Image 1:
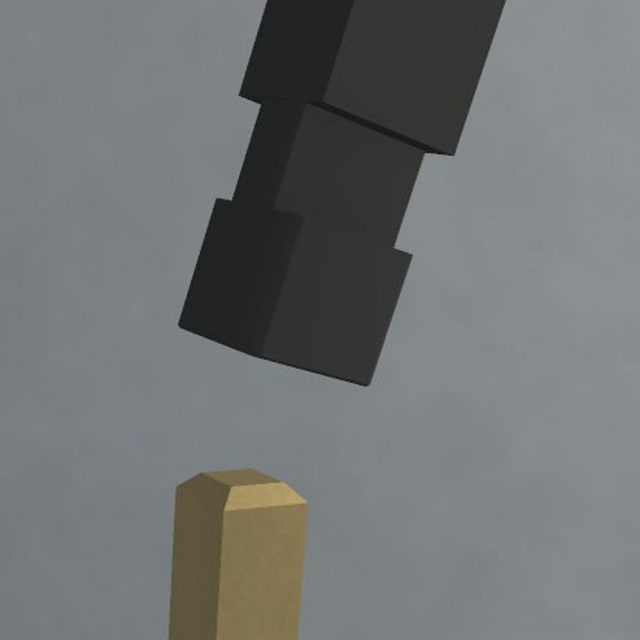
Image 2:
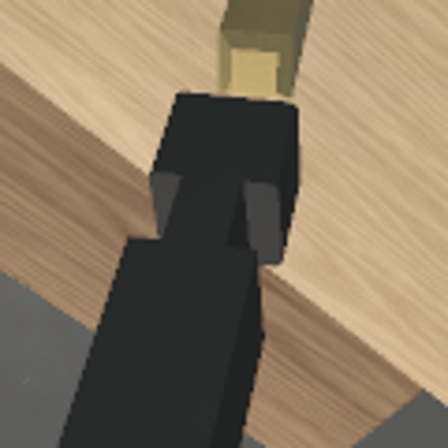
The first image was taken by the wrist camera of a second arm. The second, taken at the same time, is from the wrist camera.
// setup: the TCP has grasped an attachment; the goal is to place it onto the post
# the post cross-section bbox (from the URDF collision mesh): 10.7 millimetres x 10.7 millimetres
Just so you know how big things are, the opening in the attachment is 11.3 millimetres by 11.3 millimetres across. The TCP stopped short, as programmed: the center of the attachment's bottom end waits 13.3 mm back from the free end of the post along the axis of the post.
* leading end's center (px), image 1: (271, 356)
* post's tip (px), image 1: (241, 477)
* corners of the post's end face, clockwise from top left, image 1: (200, 472), (251, 468), (283, 482), (231, 486)
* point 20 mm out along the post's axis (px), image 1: (253, 295)
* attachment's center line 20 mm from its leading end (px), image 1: (328, 177)
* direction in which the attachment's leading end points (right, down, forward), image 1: [-0.29, 0.94, 0.16]
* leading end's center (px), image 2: (240, 138)
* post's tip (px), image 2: (253, 71)
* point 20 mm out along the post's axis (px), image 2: (232, 146)
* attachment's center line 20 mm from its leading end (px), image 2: (208, 253)
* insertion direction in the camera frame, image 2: [0.04, -0.50, 0.87]
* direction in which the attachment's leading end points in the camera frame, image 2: [0.11, -0.69, 0.71]
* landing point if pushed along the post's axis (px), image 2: (253, 88)
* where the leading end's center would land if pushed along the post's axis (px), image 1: (263, 475)
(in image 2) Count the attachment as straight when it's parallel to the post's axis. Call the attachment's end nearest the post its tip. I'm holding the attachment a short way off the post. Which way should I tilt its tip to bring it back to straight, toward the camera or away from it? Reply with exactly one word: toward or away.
away
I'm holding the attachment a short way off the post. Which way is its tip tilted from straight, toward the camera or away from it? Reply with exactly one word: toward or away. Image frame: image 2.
toward
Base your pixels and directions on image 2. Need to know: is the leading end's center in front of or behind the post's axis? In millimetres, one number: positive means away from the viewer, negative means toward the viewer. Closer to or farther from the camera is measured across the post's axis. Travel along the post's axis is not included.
2.8
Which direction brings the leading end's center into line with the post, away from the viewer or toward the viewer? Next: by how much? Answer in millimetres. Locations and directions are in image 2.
2.8 mm toward
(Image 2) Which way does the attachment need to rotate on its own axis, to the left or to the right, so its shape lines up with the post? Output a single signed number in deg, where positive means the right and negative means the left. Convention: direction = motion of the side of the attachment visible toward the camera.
1
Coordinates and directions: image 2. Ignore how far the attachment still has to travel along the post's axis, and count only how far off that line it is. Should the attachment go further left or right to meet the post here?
left
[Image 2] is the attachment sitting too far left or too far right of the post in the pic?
too far right
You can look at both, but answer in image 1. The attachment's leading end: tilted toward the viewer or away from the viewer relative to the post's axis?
toward
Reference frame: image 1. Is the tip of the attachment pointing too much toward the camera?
Yes
